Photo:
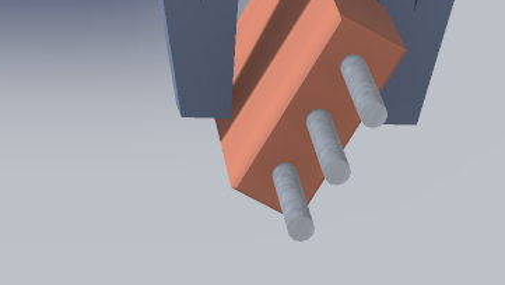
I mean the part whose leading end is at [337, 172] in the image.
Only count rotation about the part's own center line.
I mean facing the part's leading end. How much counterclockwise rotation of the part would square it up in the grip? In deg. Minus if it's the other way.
27
